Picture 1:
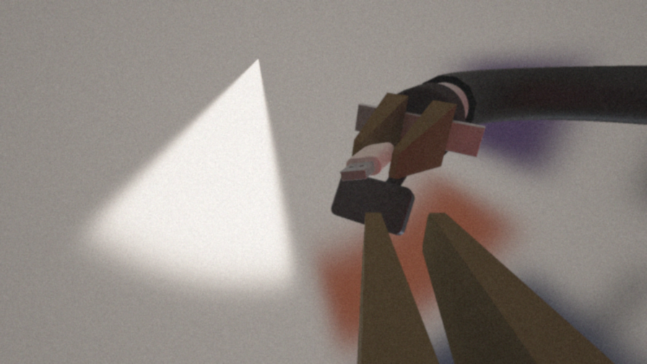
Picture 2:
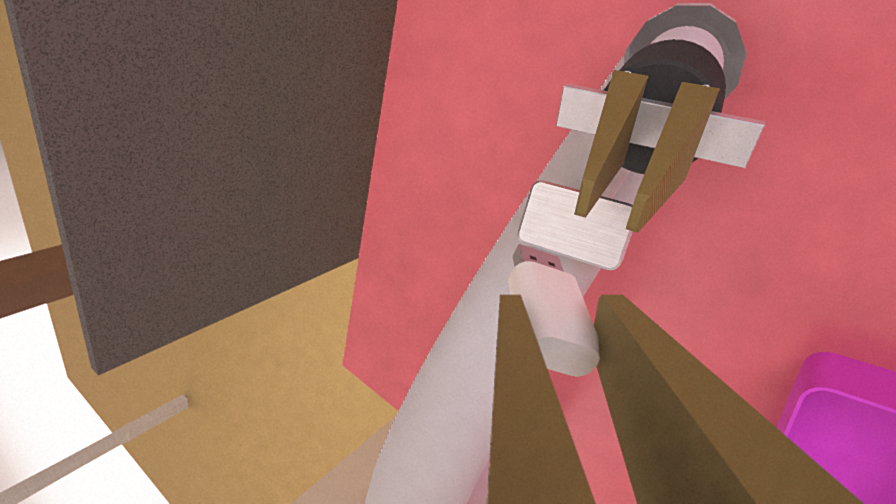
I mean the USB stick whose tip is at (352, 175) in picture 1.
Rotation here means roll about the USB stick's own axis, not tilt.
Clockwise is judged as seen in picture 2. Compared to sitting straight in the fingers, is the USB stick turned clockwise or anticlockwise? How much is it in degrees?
clockwise, 20°
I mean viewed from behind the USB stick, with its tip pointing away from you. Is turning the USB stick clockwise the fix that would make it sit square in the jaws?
no
